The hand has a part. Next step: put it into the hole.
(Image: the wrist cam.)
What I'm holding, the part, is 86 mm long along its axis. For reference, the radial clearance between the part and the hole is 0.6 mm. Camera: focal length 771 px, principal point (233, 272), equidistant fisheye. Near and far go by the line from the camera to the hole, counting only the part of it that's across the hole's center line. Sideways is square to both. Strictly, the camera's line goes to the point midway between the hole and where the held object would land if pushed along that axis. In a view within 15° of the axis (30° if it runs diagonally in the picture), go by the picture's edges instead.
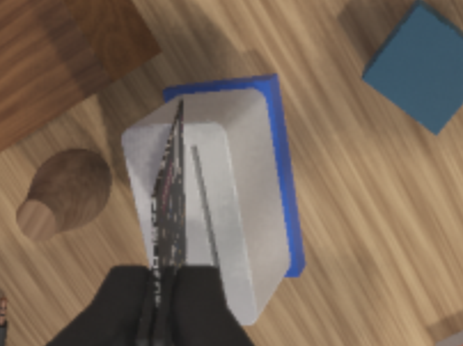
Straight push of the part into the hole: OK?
No. Tilt the part's tail end 12 degrees left and 16 degrees to the far side, pivoting on its tip. Roll it 9 degrees counterclockwise, as seen from its tail end. Shift the part 15.3 mm right and 6.9 mm to the far side. Then push it straight in.

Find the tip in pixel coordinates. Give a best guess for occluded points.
(183, 184)

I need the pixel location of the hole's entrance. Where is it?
(208, 228)

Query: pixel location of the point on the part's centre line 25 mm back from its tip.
(178, 214)

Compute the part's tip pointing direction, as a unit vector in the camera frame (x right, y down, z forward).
[0.00, -0.43, 0.90]

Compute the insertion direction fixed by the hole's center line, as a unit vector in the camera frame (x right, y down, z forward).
[0.34, -0.45, 0.83]

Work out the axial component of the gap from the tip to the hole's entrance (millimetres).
3.0 mm

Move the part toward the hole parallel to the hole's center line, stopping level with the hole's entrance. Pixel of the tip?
(187, 181)

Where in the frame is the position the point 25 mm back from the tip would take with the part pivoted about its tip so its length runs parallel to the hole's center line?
(148, 216)

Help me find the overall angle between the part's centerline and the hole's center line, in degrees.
20 degrees
